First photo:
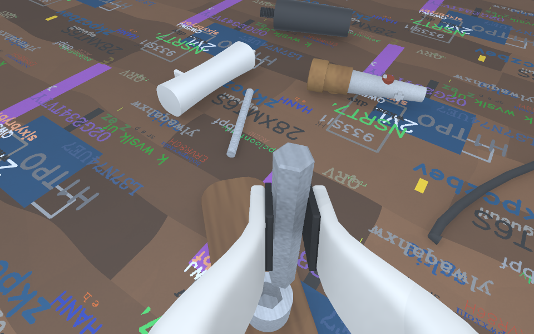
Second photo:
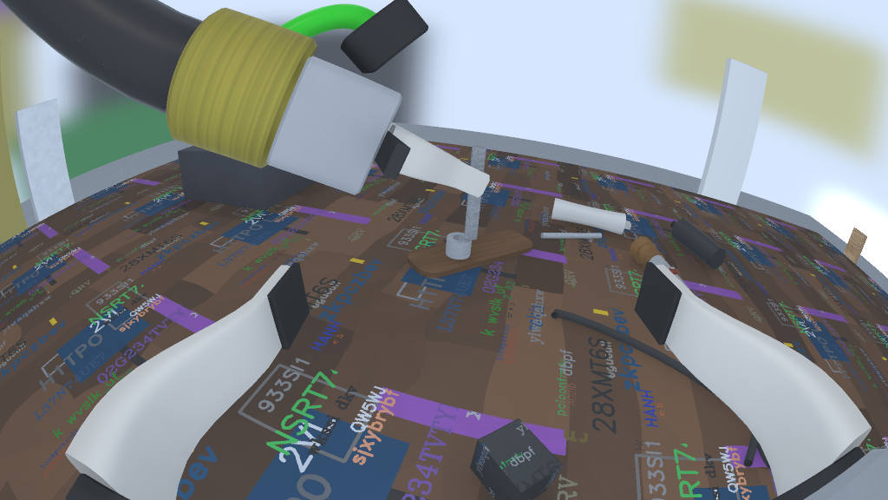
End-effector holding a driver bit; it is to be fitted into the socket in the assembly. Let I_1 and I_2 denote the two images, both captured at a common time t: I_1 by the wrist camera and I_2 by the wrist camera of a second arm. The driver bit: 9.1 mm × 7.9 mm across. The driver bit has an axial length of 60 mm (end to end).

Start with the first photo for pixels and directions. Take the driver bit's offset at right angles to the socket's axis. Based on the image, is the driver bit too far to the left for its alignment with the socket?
No
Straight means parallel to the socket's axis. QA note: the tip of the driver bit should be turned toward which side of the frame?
Left
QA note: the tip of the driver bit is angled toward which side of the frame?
Right
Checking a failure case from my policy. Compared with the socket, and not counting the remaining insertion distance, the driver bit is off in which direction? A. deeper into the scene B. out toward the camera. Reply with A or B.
A
